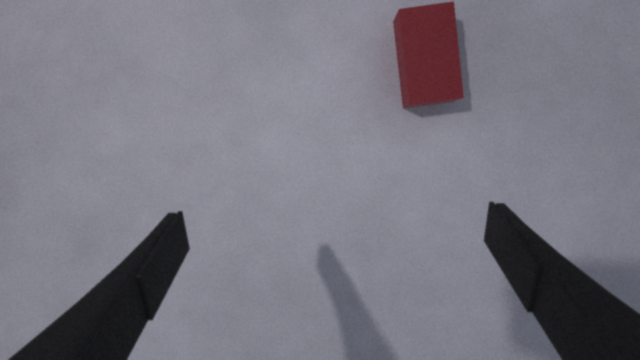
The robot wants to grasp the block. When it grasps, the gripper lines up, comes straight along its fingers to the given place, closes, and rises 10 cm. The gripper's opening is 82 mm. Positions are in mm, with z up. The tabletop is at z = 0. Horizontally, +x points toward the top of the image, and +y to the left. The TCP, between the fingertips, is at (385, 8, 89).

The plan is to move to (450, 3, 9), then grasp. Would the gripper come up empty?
Yes.

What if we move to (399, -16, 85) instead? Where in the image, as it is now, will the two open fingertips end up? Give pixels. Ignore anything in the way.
(273, 178) and (569, 169)

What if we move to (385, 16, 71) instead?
(180, 218) and (439, 211)

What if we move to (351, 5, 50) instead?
(231, 298) and (452, 293)

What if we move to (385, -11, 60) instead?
(268, 213) and (510, 206)
